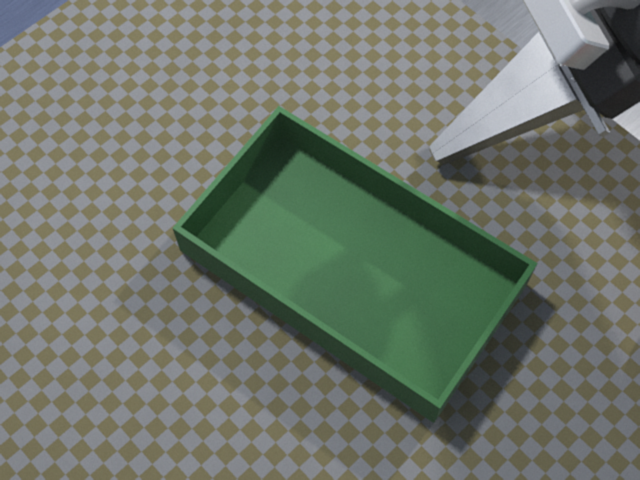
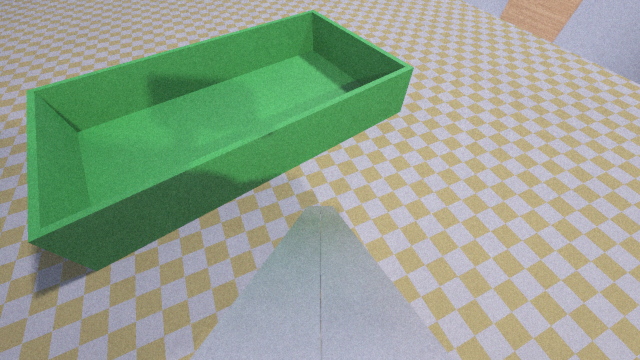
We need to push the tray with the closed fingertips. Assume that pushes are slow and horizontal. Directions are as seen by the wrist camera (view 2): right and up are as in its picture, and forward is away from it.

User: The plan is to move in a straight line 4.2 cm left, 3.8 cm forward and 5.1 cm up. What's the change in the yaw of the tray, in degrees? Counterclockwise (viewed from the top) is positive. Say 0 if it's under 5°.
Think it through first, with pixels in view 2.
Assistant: The push goes from [320, 216] to [258, 133].
In view 2, it goes mostly up.
The center of mass is at [239, 110].
The push's line passes through the center of mass.
Pushing up, through the center of mass, slides it with almost no turn.
Answer: 0

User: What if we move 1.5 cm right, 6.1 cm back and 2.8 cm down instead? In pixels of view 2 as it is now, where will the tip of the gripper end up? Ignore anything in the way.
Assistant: [372, 345]
